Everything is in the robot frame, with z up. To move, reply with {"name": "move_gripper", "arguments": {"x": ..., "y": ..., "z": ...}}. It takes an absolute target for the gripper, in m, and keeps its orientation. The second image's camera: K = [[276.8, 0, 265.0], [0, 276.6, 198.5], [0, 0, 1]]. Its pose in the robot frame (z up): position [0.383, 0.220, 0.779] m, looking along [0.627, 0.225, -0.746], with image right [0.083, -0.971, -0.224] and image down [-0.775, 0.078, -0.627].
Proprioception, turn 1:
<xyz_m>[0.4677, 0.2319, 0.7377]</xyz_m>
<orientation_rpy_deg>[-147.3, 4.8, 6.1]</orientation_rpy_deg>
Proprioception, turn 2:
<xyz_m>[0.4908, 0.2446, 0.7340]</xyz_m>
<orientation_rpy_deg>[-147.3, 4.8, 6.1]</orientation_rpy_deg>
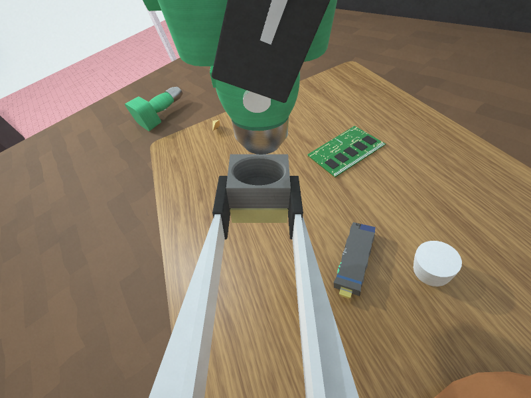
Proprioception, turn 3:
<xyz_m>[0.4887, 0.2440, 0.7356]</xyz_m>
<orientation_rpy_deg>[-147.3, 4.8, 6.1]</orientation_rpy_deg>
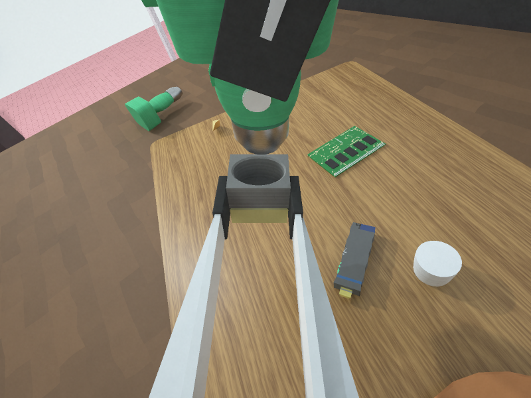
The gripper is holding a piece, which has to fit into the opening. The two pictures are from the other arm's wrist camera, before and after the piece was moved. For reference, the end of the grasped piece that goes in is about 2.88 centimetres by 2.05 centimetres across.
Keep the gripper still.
{"name": "move_gripper", "arguments": {"x": 0.4887, "y": 0.2440, "z": 0.7356}}
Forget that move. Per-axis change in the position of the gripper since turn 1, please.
[0.0210, 0.0121, -0.0021]
